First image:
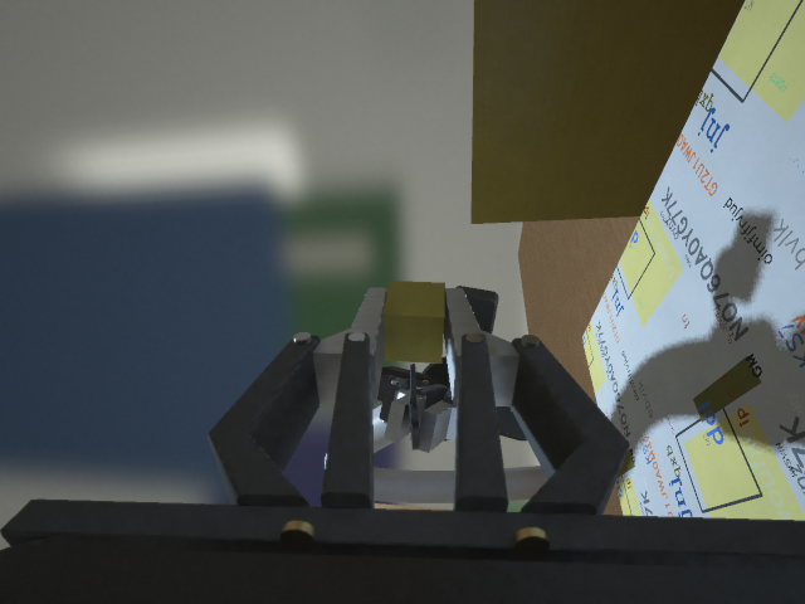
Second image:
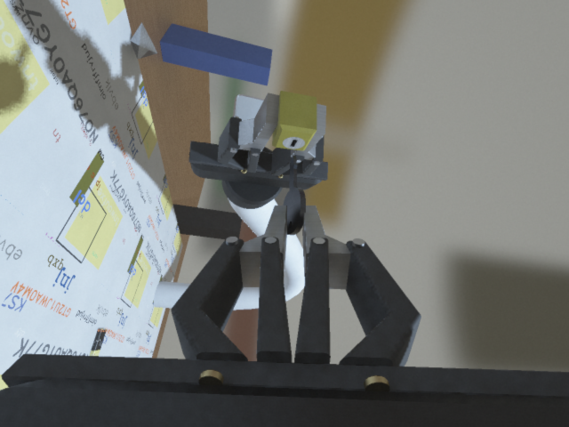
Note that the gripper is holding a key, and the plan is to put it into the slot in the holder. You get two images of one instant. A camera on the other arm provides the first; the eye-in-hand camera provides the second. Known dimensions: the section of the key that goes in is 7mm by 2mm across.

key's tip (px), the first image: (412, 365)
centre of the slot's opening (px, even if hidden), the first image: (413, 349)
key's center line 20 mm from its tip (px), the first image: (413, 399)
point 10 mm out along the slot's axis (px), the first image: (413, 368)
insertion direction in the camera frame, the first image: [-0.02, -0.82, -0.57]
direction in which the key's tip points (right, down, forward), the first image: [-0.02, -0.82, -0.57]
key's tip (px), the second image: (293, 156)
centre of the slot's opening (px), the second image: (293, 143)
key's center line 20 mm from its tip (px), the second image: (293, 189)
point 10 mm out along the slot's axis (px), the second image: (293, 158)
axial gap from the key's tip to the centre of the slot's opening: 0.88 cm
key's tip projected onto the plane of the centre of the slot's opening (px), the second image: (294, 143)
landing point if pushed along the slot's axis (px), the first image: (412, 349)
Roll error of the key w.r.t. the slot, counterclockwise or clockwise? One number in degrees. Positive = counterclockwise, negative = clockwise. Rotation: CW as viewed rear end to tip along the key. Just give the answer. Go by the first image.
-9
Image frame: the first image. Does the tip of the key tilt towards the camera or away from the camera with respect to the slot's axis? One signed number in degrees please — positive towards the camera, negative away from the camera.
0
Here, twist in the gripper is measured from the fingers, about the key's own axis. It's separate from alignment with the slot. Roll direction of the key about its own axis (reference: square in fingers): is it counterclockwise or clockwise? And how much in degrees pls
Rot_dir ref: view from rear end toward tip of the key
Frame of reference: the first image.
24° clockwise
